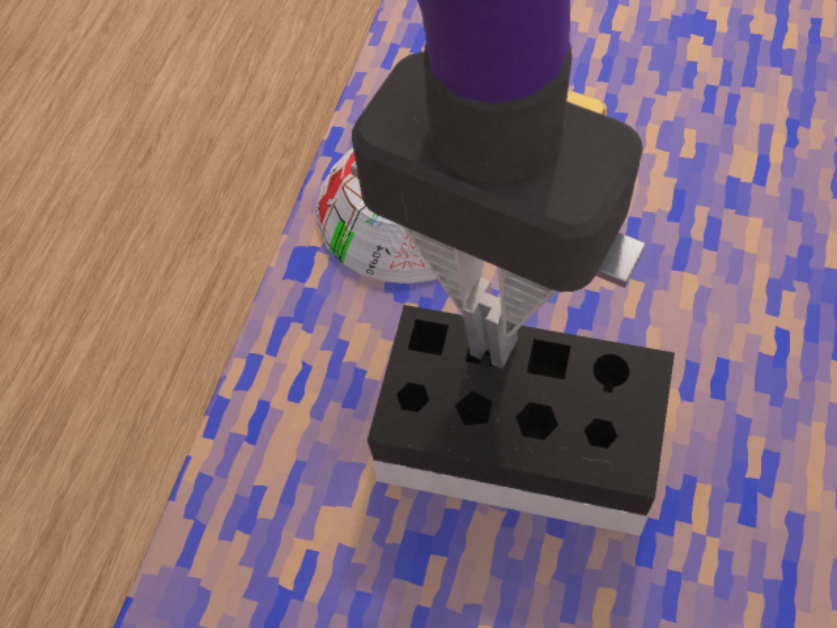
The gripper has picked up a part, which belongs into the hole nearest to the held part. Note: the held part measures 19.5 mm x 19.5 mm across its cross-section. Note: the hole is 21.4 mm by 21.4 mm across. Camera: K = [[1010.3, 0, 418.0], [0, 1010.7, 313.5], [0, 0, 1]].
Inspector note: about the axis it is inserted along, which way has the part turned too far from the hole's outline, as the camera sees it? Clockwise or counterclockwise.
clockwise

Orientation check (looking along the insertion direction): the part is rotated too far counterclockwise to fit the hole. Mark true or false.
False

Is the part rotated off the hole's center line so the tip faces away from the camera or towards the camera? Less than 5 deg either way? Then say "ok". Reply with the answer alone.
ok

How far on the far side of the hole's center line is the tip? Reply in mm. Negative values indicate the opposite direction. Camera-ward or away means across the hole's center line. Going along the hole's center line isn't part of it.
-0.2
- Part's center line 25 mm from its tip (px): [491, 329]
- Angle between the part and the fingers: 6 deg
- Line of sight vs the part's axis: 23 deg
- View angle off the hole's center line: 25 deg
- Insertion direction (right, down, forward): [0.07, 0.46, 0.89]
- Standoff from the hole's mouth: 0.9 mm
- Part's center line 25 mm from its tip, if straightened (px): [493, 327]
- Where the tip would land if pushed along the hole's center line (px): [494, 348]
